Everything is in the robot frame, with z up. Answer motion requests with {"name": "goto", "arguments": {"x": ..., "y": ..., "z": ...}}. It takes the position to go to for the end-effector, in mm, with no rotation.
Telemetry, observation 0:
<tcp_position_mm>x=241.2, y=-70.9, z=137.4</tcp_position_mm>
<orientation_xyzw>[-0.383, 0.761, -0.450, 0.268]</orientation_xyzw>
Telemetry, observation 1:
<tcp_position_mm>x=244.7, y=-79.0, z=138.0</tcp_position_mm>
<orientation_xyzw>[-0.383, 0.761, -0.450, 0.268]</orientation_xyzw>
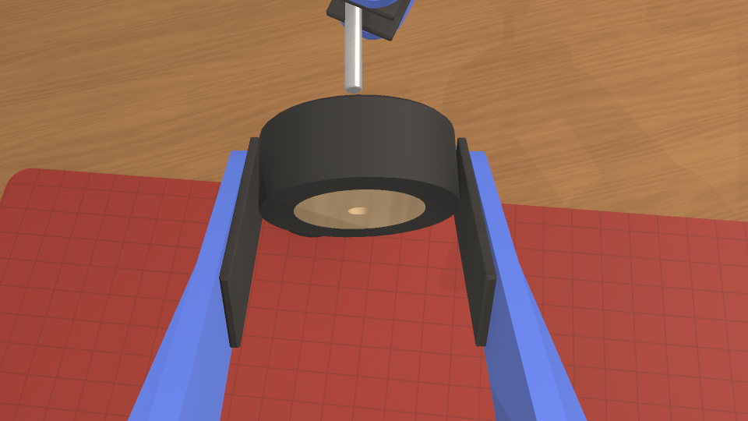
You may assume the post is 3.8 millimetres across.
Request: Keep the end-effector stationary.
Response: {"name": "goto", "arguments": {"x": 244.7, "y": -79.0, "z": 138.0}}

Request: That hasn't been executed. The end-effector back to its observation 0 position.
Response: {"name": "goto", "arguments": {"x": 241.2, "y": -70.9, "z": 137.4}}
